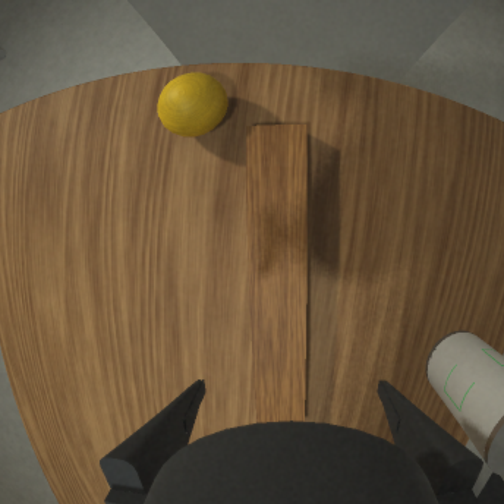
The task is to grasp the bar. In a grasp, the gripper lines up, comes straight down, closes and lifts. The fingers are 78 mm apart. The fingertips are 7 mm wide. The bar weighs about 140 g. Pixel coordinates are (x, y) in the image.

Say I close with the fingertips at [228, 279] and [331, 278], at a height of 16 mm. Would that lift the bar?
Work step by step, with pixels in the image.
Way in: clear.
The fingers overlap it by 5 mm from their tips.
Width at the pads: 42 mm
Once gripped, the pads press on it head-on.
Weight: about 140 g
Center of mass: [278, 291], 11 mm horizontally from the middle of where it's gripped
The pads can hold that.
Answer: Yes.
